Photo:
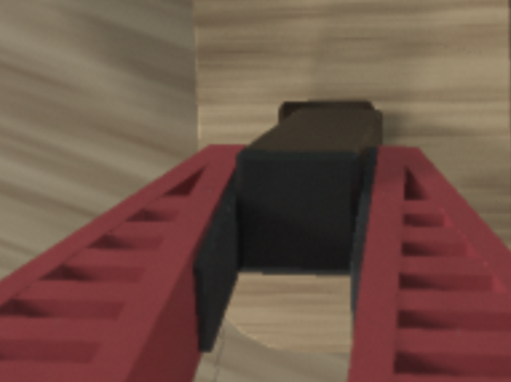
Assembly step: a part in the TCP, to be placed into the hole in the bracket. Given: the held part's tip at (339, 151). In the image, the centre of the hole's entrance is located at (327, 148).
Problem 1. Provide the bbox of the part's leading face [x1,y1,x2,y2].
[301, 113, 377, 189]

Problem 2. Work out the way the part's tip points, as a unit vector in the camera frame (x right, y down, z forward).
[0.12, -0.01, 0.99]

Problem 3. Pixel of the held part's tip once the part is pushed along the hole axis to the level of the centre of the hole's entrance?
(340, 148)

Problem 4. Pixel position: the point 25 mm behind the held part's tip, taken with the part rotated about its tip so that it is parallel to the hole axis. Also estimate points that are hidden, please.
(324, 184)

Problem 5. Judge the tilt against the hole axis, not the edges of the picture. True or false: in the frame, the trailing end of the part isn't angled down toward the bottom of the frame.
True

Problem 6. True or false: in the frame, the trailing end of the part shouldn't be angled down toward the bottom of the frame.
False

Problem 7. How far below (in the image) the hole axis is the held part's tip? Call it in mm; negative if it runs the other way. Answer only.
-0.1

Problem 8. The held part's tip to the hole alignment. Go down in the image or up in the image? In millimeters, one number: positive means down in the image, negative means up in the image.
0.1
